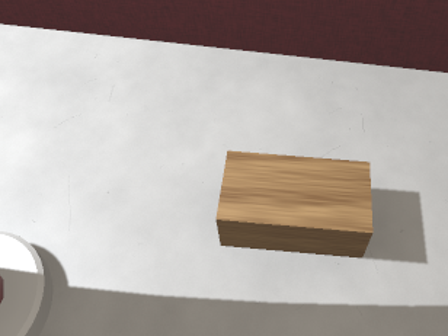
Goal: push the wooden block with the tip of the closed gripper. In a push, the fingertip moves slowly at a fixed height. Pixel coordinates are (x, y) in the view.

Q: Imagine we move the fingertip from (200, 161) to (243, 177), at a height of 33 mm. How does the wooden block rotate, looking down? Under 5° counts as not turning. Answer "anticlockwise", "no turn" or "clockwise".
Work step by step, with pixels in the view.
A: In the view, it goes mostly right.
The center of mass is at (294, 204). Projected to the push's height, it's at (295, 197).
The push's line passes through the center of mass.
Pushing right, through the center of mass, slides it with almost no turn.
Answer: no turn
